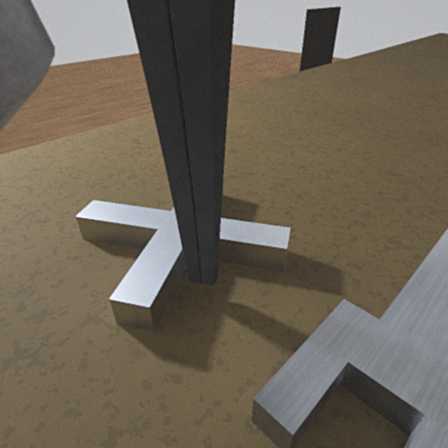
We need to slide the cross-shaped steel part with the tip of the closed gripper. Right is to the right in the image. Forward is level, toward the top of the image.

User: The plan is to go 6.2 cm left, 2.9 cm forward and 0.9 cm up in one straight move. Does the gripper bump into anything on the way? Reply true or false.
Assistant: true
